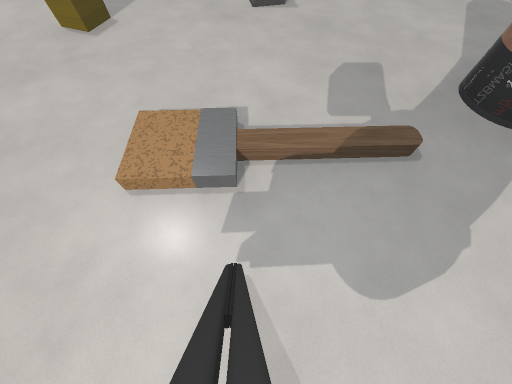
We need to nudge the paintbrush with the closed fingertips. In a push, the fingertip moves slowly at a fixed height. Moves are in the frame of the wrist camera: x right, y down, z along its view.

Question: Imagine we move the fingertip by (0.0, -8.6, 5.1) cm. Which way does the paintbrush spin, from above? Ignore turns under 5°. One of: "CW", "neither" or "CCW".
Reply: neither

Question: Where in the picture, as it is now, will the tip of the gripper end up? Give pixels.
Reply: (240, 125)

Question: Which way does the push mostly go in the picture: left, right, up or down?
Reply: up

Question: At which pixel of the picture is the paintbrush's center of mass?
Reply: (237, 144)

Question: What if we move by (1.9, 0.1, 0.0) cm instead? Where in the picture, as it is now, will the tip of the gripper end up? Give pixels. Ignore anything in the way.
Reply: (272, 271)
